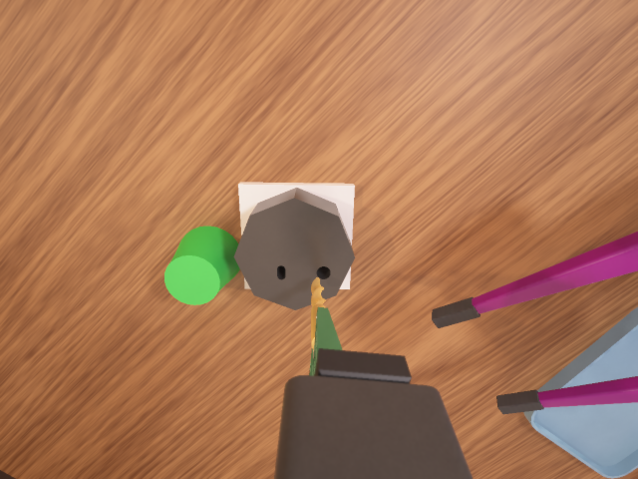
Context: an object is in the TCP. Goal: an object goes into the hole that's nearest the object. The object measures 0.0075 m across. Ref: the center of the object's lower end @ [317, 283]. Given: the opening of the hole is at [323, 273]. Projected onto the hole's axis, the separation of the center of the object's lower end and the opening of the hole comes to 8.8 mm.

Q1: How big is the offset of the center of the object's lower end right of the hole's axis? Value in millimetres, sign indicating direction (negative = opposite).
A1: -4.2
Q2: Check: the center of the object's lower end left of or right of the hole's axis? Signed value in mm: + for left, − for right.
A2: 4.2
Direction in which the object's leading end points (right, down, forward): [-0.03, -0.20, 0.98]
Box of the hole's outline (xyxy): [316, 266, 330, 279]
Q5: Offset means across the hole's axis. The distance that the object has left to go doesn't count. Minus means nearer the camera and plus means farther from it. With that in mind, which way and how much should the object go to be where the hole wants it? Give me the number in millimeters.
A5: -2.4 mm
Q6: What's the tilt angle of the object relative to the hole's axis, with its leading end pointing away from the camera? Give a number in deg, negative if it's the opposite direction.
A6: 7.7
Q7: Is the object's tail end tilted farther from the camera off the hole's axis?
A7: No
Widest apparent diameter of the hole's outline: 14 px
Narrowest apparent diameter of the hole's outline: 13 px
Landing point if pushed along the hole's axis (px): [317, 276]
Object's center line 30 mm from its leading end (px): [318, 301]
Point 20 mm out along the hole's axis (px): [324, 287]
